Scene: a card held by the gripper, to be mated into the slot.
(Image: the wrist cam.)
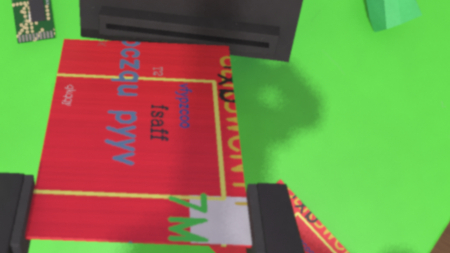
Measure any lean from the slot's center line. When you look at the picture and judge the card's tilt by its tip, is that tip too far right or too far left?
The tip is too far left.
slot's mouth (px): (186, 35)
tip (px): (146, 43)
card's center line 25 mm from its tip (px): (144, 89)
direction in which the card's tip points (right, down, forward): [0.01, -0.75, 0.67]
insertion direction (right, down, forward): [0.15, -0.73, 0.67]
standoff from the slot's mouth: 7 mm
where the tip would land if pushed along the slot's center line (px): (149, 32)
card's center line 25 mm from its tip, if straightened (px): (133, 87)
